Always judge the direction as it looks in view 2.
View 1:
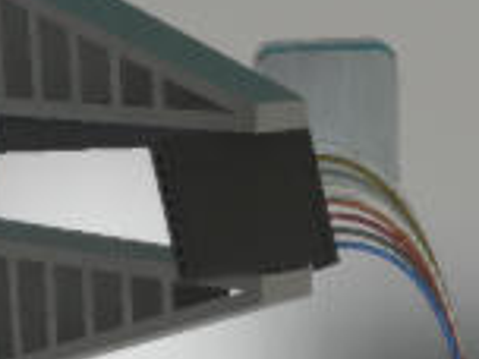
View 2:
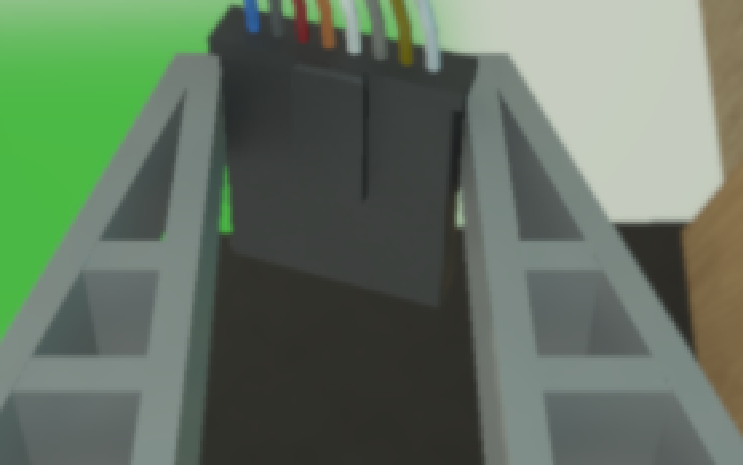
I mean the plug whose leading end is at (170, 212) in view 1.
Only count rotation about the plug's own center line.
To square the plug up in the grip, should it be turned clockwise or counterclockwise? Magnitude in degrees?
19.2° counterclockwise
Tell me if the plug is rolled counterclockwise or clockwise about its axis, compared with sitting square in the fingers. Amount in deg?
19.2° clockwise
